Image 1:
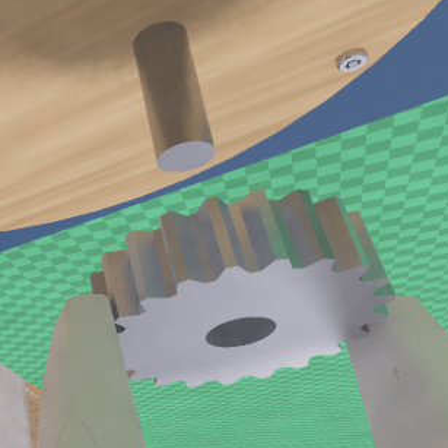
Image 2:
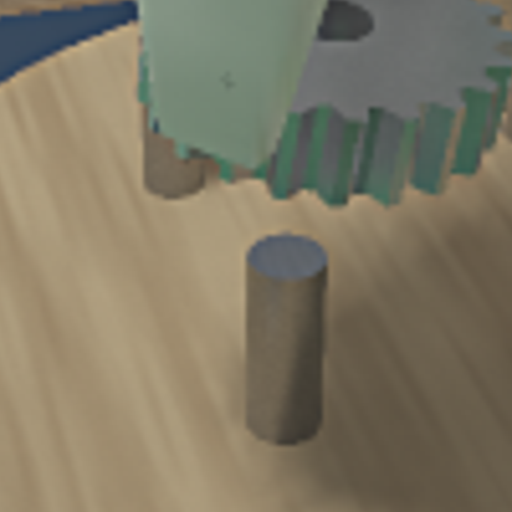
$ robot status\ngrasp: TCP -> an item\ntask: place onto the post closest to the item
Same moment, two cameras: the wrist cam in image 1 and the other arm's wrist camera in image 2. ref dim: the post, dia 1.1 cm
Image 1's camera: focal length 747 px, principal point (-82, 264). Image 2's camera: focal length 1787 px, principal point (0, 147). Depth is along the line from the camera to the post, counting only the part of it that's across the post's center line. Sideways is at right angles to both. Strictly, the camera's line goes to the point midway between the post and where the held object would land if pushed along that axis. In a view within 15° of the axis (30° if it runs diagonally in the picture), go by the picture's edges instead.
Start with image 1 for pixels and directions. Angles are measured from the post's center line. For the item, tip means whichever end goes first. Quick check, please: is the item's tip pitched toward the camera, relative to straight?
No
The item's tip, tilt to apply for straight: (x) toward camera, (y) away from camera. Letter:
x
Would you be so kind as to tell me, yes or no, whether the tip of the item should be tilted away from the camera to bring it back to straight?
No
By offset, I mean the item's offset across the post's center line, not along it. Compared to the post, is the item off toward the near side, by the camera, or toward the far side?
Toward the near side, 2.9 mm.
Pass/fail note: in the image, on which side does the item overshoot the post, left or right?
Right
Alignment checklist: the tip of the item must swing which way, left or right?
right
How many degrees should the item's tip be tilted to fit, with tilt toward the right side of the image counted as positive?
3°
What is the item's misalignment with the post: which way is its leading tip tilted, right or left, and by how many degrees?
Left, 3 degrees
